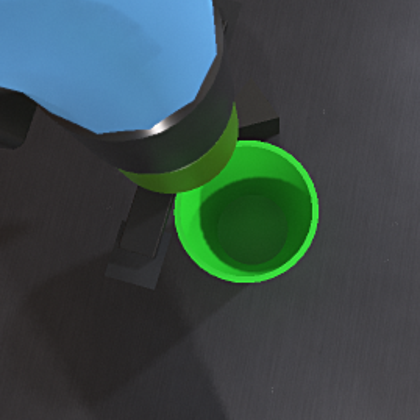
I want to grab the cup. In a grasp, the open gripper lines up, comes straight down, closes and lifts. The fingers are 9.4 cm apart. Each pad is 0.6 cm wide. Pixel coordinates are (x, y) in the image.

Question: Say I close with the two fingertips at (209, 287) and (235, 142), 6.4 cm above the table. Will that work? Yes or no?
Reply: Yes
